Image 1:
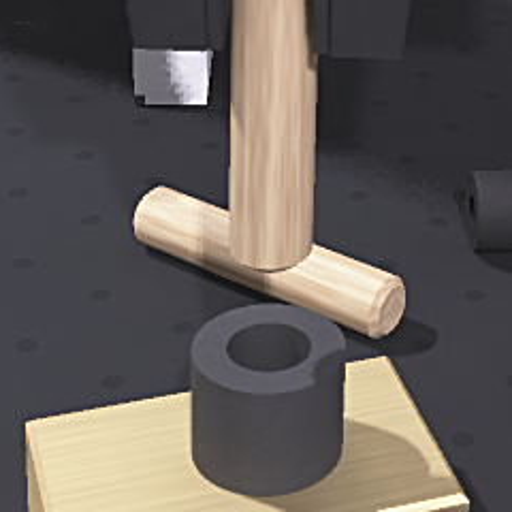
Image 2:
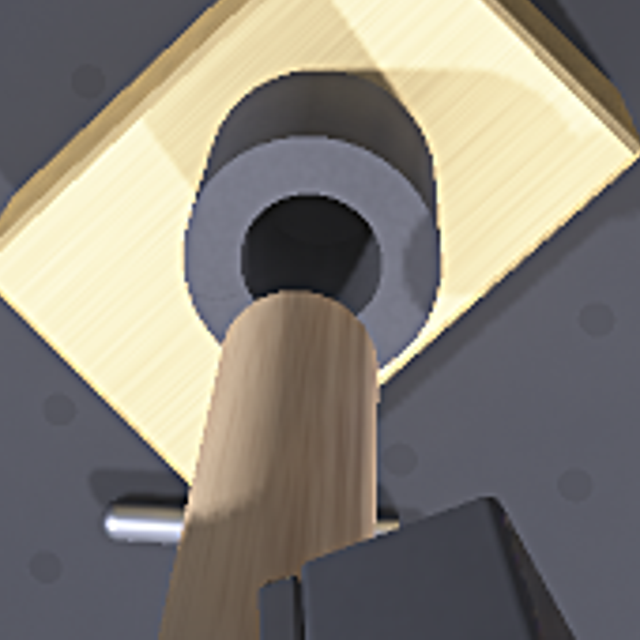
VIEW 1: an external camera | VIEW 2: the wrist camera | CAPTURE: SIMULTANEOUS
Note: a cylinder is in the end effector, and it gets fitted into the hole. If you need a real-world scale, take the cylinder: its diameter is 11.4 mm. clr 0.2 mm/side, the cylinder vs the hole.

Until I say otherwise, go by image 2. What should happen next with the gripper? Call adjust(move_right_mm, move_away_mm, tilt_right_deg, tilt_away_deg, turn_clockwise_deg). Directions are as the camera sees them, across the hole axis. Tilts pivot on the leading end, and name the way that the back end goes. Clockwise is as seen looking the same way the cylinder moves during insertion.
adjust(0.0, 0.0, 0, 0, 0)
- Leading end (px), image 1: (270, 255)
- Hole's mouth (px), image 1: (269, 346)
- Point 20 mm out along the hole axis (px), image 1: (271, 221)
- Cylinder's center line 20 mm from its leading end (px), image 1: (273, 125)
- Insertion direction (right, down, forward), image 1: [-0.06, 0.95, 0.32]
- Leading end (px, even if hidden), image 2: (299, 356)
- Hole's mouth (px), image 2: (311, 262)
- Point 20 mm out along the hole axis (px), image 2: (295, 397)
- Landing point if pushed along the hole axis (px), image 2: (311, 262)
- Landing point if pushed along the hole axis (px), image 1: (269, 346)
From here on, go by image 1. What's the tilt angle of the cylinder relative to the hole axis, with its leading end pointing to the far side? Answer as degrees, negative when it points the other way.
0.0
